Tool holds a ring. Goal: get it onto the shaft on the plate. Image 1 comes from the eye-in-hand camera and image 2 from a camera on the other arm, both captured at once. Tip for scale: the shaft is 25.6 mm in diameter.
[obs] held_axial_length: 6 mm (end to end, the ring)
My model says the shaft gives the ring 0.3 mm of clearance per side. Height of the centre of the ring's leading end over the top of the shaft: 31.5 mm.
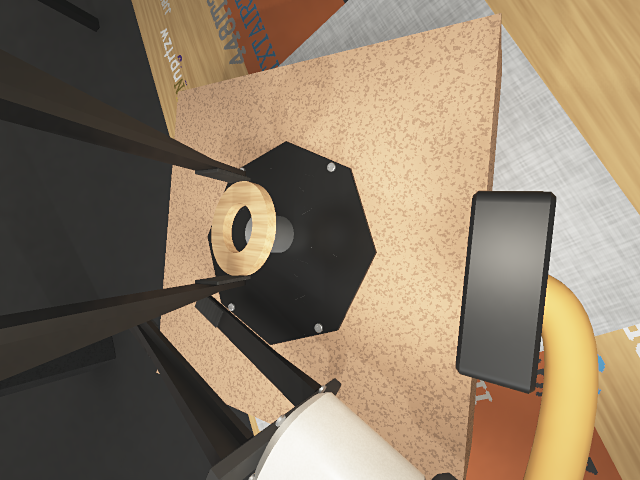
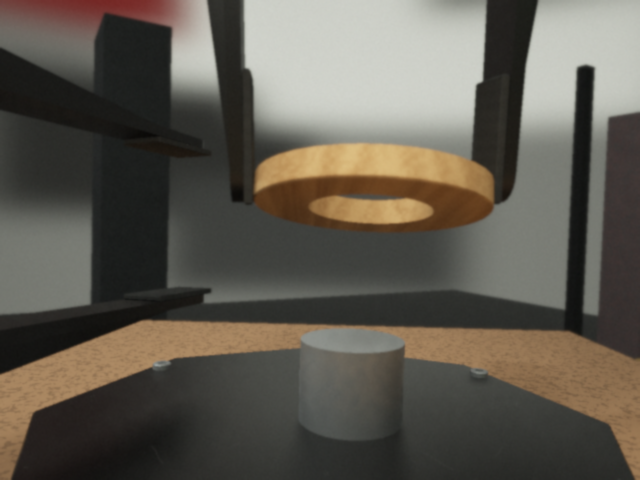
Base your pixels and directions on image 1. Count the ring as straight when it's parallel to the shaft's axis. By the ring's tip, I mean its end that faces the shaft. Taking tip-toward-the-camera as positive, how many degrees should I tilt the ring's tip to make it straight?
-11 degrees

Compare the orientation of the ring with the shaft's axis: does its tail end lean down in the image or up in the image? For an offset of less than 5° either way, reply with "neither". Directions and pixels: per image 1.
neither

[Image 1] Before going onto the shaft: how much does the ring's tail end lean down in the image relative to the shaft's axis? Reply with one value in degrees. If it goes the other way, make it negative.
-2

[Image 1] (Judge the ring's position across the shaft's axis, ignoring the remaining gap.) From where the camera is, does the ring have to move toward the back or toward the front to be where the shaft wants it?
back
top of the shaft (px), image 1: (260, 232)
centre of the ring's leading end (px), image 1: (245, 229)
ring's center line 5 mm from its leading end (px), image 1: (237, 228)
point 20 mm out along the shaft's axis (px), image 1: (237, 231)
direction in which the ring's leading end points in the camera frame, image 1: [0.65, 0.08, 0.75]
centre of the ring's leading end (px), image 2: (370, 210)
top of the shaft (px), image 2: (352, 339)
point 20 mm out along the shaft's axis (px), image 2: (355, 258)
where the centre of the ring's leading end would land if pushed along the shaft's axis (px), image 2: (365, 357)
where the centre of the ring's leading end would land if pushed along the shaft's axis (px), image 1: (281, 232)
